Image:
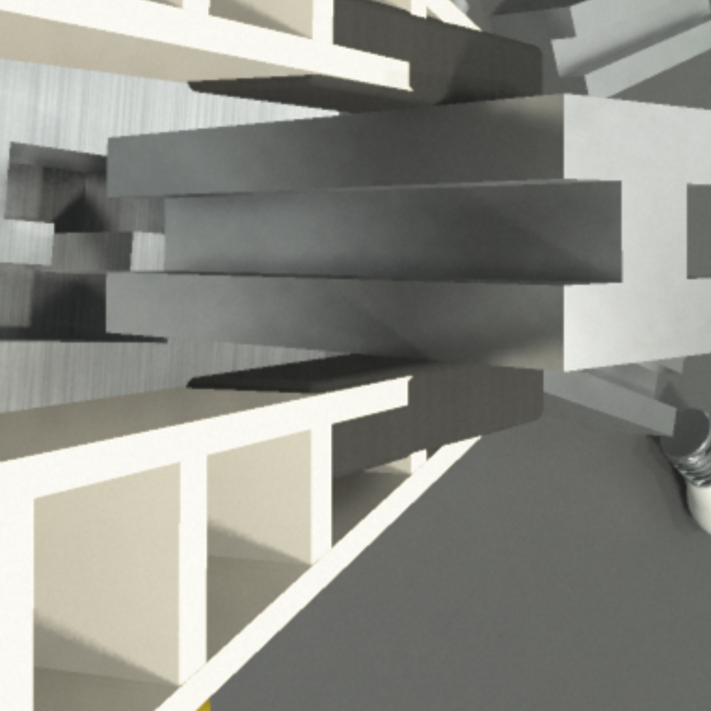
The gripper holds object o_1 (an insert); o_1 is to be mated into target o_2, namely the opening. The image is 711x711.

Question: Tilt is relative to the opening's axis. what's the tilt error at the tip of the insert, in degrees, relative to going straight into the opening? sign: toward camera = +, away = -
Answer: -9°
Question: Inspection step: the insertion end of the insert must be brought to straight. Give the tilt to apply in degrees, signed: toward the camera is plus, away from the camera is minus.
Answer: 9°
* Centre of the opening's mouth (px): (93, 247)
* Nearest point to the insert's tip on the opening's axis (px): (235, 245)
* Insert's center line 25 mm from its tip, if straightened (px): (337, 230)
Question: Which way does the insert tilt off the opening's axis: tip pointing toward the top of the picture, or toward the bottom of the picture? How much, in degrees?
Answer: 1 deg up
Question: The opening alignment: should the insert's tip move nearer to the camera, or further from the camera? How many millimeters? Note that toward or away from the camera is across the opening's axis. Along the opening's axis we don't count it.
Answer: 6.0 mm further
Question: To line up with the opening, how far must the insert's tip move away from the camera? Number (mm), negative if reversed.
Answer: 6.0
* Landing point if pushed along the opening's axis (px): (54, 237)
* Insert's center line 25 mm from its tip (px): (311, 233)
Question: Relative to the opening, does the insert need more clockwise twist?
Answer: Yes.
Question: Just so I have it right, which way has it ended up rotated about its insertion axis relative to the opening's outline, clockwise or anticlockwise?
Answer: Anticlockwise
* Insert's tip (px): (198, 234)
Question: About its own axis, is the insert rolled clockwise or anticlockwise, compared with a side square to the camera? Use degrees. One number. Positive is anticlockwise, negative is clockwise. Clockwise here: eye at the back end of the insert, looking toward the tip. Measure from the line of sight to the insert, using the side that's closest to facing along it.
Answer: 0
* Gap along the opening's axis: 30.1 mm
